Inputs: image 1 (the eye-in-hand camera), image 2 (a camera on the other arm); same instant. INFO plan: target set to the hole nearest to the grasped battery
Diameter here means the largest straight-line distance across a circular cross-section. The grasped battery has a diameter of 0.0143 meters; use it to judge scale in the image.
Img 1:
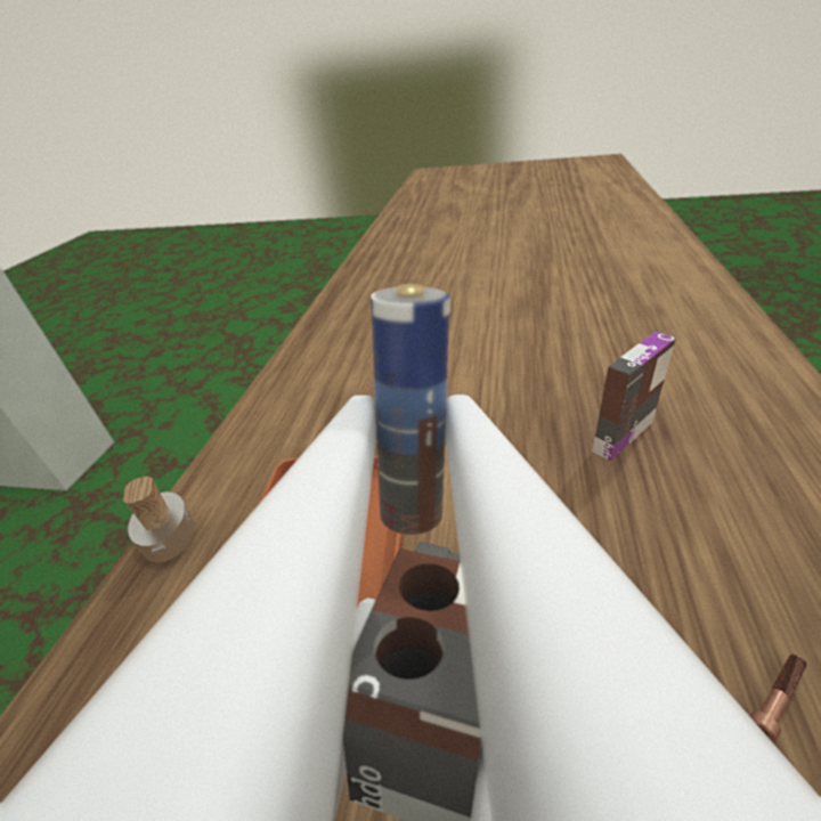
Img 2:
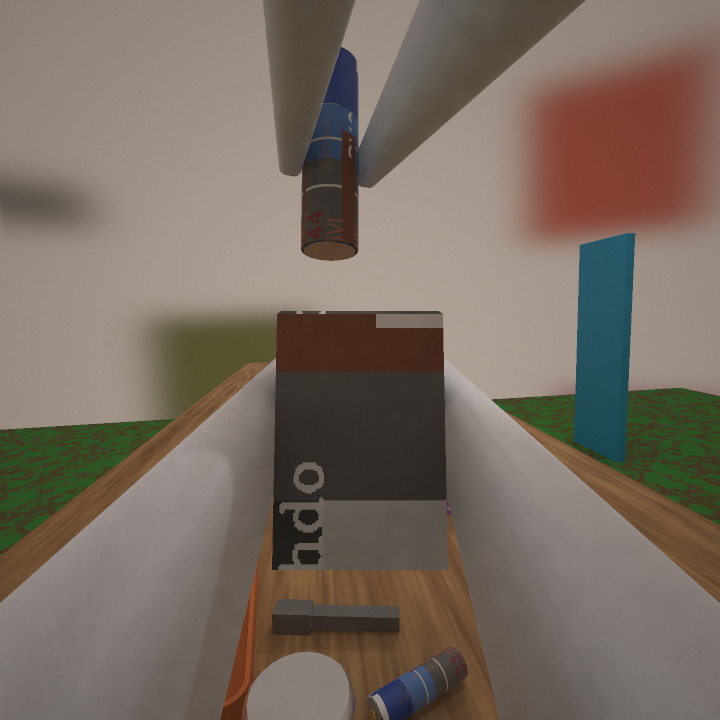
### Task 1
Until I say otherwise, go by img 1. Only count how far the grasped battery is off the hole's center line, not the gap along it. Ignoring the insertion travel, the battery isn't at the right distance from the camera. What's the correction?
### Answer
Bring it closer to the camera.
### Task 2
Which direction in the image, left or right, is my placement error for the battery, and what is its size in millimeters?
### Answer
Left, 4.4 mm
